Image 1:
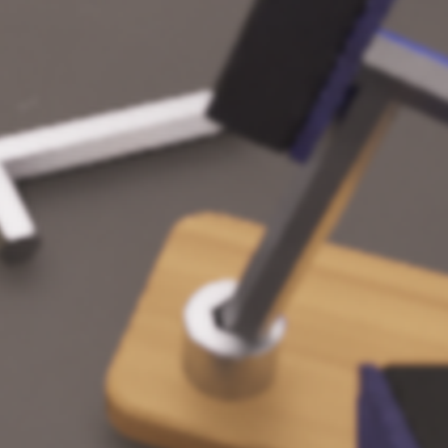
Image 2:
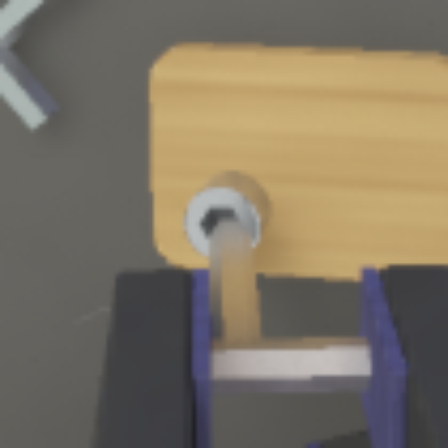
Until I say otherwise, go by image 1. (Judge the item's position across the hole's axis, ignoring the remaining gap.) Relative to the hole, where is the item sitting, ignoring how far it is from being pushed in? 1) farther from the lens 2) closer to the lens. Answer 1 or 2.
2
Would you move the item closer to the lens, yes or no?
No
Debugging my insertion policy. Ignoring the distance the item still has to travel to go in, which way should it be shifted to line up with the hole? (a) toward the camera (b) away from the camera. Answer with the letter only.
b
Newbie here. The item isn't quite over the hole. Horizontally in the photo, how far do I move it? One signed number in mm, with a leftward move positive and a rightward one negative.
+1.4 mm
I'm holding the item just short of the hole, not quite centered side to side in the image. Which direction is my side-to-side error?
Rightward.
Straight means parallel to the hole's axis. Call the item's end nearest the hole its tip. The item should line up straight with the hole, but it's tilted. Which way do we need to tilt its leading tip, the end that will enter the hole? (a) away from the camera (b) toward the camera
b
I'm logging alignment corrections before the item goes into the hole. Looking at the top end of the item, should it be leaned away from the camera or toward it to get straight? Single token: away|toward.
away
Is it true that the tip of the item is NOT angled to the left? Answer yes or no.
no
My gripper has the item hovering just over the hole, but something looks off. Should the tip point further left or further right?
Further right.
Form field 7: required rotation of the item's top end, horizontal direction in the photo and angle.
Left, 14°
